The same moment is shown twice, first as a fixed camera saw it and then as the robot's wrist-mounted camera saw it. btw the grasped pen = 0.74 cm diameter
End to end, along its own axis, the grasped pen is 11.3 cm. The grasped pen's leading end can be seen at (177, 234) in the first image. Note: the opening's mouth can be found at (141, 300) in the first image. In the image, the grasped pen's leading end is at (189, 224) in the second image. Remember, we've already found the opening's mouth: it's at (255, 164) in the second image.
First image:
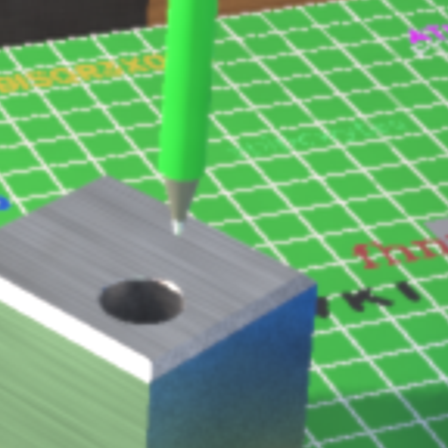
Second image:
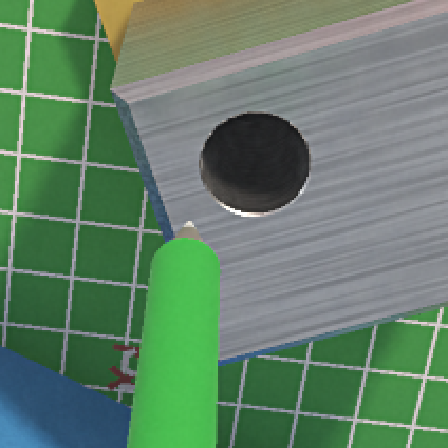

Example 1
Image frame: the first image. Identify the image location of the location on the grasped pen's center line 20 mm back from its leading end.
(185, 122)
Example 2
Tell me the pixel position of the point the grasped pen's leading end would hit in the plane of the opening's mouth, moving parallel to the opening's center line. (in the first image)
(172, 322)
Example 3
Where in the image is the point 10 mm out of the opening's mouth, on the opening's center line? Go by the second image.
(256, 195)
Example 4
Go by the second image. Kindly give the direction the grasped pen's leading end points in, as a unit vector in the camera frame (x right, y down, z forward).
[0.00, -0.43, 0.90]
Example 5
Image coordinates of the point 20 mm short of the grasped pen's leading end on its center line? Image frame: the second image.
(182, 305)
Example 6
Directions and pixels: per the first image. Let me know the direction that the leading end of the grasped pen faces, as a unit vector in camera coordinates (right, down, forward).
[-0.05, 0.93, 0.35]
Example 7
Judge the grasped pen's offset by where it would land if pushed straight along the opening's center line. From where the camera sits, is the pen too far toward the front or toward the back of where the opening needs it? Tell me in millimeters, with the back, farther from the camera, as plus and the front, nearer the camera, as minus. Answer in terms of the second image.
+1 mm
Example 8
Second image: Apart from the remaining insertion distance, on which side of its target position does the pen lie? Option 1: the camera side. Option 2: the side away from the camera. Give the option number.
2
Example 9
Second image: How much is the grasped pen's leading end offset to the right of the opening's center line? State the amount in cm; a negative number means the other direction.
-0.8
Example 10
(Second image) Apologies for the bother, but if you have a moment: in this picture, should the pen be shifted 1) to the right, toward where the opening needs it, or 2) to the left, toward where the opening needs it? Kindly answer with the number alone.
1
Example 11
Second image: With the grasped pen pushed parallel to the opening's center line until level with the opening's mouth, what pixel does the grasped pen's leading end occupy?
(193, 171)
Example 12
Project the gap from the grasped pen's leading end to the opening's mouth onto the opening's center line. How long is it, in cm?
1.6 cm
